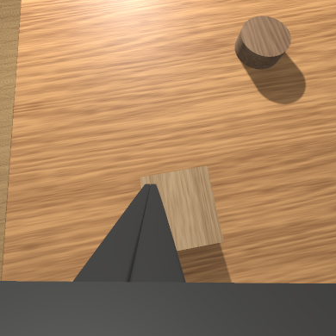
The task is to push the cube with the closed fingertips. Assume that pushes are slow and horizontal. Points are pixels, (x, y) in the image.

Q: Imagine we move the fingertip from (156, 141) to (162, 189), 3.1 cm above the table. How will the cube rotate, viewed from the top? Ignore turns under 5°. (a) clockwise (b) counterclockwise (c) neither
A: b
